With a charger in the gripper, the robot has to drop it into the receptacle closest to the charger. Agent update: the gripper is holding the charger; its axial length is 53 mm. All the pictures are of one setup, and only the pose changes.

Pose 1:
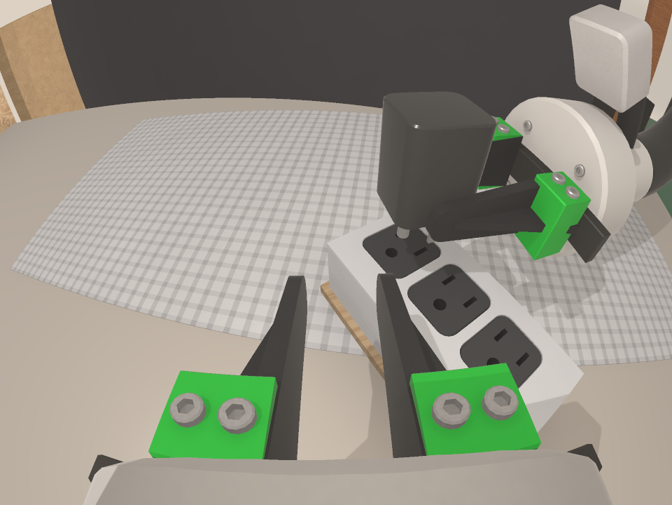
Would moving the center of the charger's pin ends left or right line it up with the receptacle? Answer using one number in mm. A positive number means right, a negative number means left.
-4
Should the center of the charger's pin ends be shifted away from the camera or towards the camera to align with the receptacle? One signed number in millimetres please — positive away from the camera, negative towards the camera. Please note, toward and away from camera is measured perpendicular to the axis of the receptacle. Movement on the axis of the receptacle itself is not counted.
+1
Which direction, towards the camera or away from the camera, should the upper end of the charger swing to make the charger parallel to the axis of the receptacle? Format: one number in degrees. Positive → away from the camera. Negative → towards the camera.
0
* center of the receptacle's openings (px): (402, 246)

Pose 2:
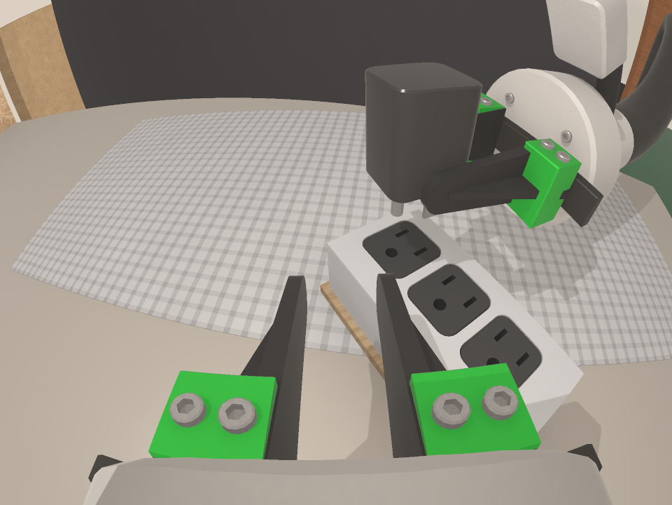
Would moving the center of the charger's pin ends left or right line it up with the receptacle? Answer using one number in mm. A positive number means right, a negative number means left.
0
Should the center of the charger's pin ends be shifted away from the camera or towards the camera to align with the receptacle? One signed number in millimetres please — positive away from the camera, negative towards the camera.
-2
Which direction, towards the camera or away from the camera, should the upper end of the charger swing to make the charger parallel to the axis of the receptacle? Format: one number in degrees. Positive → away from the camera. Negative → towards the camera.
0
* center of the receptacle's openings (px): (402, 246)

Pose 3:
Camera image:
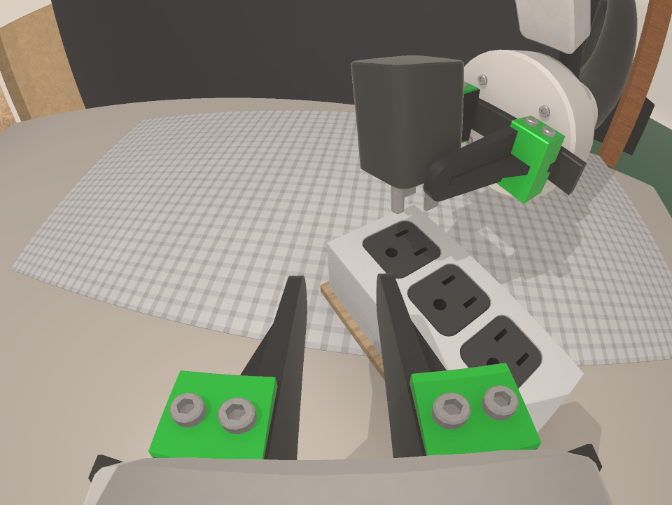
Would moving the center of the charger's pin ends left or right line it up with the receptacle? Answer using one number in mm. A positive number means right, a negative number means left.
0
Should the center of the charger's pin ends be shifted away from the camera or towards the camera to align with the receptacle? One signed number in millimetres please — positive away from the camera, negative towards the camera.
0
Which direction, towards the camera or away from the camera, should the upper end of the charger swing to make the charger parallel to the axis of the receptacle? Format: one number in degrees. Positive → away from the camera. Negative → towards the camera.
-8
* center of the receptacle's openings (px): (402, 246)

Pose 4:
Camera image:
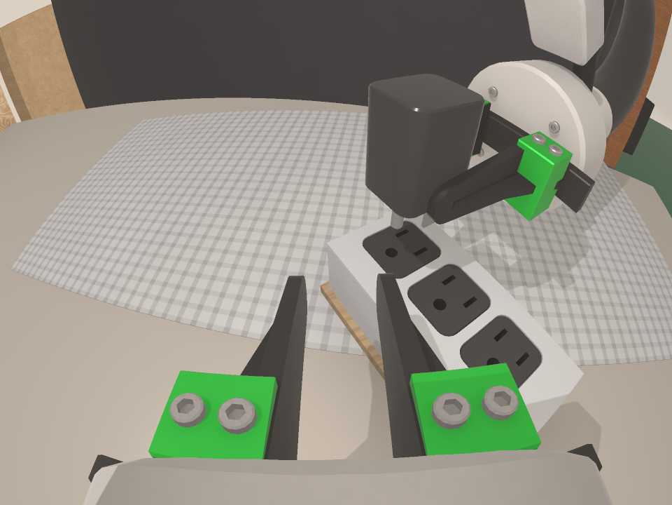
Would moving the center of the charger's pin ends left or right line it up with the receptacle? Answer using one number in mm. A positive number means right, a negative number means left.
0
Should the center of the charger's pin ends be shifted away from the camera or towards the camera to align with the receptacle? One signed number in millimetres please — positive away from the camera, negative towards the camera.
0
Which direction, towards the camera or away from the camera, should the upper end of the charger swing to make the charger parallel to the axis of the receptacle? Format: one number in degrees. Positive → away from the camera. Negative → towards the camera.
0
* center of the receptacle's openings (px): (402, 246)
